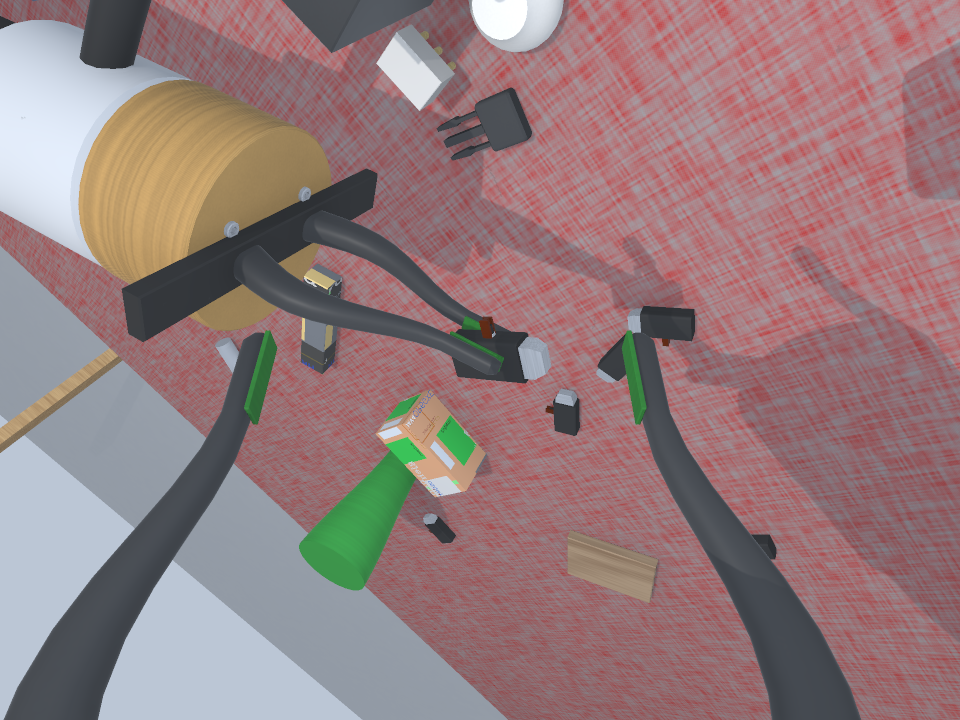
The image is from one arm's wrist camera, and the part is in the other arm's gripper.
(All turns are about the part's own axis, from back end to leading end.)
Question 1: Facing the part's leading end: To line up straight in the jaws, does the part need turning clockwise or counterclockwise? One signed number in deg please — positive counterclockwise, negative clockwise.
-1.3
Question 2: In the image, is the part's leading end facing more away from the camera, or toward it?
Toward
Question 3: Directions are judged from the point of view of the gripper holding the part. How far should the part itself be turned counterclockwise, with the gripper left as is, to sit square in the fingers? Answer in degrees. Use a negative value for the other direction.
1.3
